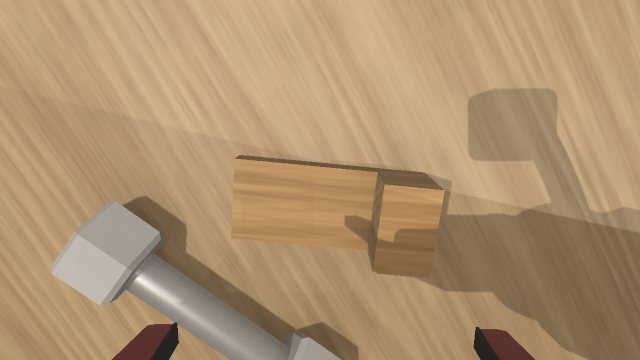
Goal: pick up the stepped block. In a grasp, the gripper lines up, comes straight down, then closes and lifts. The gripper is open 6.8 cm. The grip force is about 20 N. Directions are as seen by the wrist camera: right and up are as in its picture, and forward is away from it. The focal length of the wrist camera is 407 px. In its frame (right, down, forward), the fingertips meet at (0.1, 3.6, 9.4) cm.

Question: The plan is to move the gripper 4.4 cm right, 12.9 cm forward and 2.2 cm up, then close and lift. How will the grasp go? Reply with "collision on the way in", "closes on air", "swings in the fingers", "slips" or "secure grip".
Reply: secure grip
